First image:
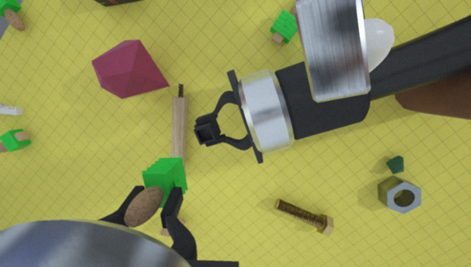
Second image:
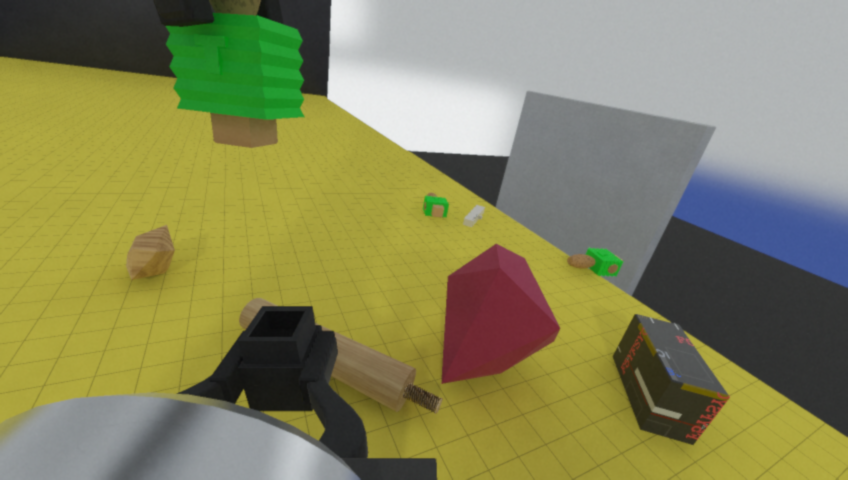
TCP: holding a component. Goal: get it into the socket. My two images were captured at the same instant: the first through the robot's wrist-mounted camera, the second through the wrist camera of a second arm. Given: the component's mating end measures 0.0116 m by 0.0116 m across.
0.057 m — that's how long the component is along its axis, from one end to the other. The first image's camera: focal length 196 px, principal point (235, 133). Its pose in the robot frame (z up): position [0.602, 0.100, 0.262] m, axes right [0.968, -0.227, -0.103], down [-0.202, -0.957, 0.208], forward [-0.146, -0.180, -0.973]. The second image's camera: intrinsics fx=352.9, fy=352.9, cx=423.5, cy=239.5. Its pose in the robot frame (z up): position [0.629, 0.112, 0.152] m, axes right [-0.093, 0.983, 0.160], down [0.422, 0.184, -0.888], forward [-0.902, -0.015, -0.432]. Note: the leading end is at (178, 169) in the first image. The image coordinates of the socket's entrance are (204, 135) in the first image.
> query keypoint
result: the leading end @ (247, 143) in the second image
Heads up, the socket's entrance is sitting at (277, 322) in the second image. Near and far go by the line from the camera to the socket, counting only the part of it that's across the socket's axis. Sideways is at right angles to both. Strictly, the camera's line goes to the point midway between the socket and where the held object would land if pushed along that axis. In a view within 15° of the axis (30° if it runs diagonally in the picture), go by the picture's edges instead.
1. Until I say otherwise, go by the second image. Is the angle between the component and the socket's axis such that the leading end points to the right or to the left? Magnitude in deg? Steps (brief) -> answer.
Leading end at (247, 143)
30 mm back along its center line: (235, 21)
If it were straight, that would be at (221, 20)
The difference has a component of 14.0 px to the right
At about 4.47 px/mm, that's 14.0 / 4.47 = 3.1 mm
Its back end leans asin(3.1 / 30) = 6° that way, so its leading end points to the left
=> 6° left
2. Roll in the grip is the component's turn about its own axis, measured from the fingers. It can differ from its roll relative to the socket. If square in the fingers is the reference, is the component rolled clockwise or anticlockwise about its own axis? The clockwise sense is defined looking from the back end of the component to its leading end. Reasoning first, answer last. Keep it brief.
Across its leading end, its midline runs from (230, 141) to (264, 145)
Square in the fingers, that would run from (232, 140) to (262, 146)
So it's rolled about 7° anticlockwise
=> anticlockwise
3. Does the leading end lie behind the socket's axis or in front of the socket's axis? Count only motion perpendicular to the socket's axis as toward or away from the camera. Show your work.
The second image: leading end at (247, 143), socket at (277, 322)
The first image: leading end at (178, 169), socket at (204, 135)
Let g be the gap along the axis, d the offset away from the second image's camera, and s the offset to the right in the second image
s ≈ 2.0 mm
In the second image it looks 51.1 mm out along the axis: 0.82 g + 0.57 d - 0.01 s = 51.1
In the first image it looks 32.4 mm out along the axis: 0.42 g + 0.88 d - 0.21 s = 32.4
Solving: g = 54.5 mm, d = 11.3 mm
=> behind
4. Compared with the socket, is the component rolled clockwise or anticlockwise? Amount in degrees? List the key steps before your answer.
Across its leading end, its midline runs from (230, 141) to (264, 145)
Matched to the socket, that would run from (227, 141) to (267, 145)
So it's rolled about 13° clockwise
=> 13° clockwise
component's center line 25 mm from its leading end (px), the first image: (162, 186)
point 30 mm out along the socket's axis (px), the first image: (197, 148)
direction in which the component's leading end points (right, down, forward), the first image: [0.14, -0.29, 0.95]
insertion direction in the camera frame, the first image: [0.07, -0.36, 0.93]
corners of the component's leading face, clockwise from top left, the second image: (215, 143), (243, 139), (276, 143), (251, 148)
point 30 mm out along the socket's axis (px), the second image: (259, 238)
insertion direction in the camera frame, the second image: [0.00, 0.91, 0.42]
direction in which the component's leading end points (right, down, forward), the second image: [-0.09, 0.92, 0.38]
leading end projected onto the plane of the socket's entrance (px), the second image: (280, 302)
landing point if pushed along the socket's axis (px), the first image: (196, 141)
